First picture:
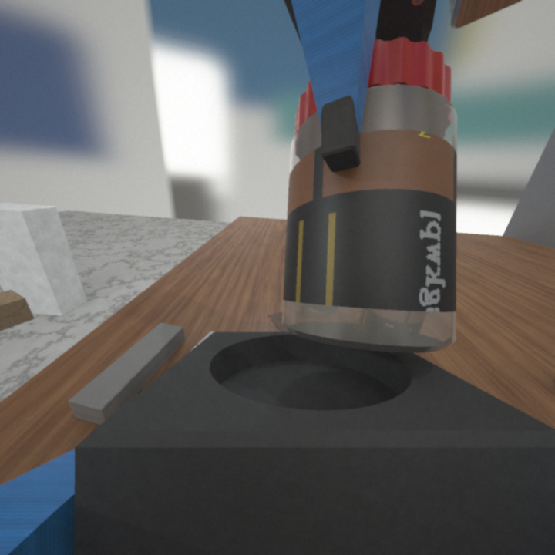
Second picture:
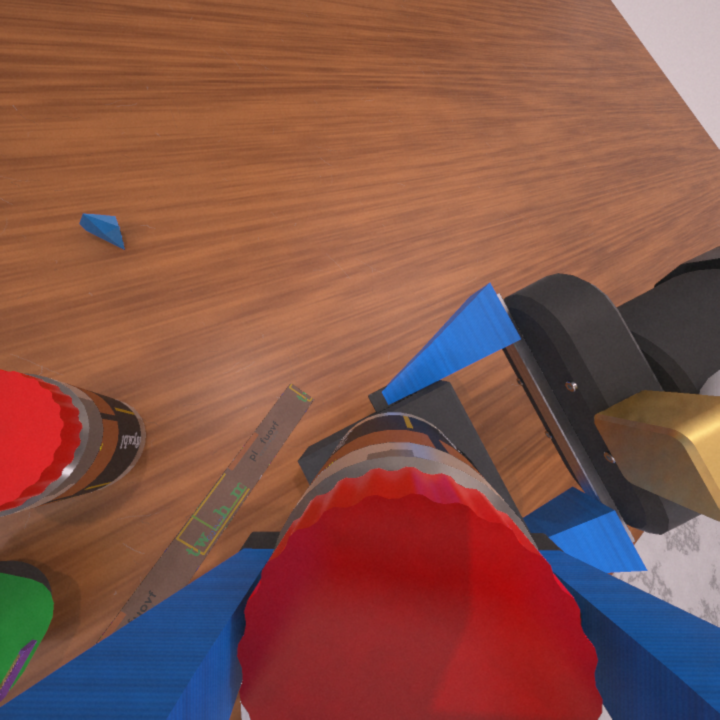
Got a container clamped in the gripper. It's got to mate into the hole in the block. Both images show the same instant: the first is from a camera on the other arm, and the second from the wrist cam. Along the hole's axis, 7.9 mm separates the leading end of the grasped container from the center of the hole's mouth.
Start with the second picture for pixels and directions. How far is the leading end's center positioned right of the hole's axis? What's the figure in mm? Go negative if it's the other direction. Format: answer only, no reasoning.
-5.2

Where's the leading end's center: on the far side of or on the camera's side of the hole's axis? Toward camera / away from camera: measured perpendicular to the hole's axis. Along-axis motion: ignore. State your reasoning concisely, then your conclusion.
The second picture: leading end at (395, 476), hole at (416, 506)
The first picture: leading end at (358, 332), hole at (305, 356)
Let g be the gap along the axis, d the offset away from the second picture's camera, and s the offset to the right in the second picture
s ≈ -5.2 mm
In the second picture it looks -12.6 mm out along the axis: 0.45 g + 0.89 d + 0.04 s = -12.6
In the first picture it looks 8.7 mm out along the axis: 0.95 g + 0.03 d - 0.32 s = 8.7
Solving: g = 8.0 mm, d = -18.0 mm
Answer: Camera's side

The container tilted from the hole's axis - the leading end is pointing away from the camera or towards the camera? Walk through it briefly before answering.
Leading end at (395, 476)
50 mm back along its center line: (400, 550)
If it were straight, that would be at (413, 556)
The difference has a component of 8.7 px towards the camera
At about 4.25 px/mm, that's 8.7 / 4.25 = 2.0 mm
Its rear end leans asin(2.0 / 50) = 2° that way, so its leading end points away from the camera
Answer: Away

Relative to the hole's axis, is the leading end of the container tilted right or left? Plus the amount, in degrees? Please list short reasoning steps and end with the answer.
Leading end at (395, 476)
50 mm back along its center line: (400, 550)
If it were straight, that would be at (413, 556)
The difference has a component of 11.1 px left
At about 4.16 px/mm, that's 11.1 / 4.16 = 2.7 mm
Its rear end leans asin(2.7 / 50) = 3° that way, so its leading end points right
Answer: Right, 3 degrees
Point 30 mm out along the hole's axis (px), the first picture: (305, 268)
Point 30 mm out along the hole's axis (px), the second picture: (431, 549)
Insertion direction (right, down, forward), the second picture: [0.03, 0.02, 1.00]
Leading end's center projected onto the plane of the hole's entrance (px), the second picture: (393, 469)
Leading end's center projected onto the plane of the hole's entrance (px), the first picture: (358, 355)
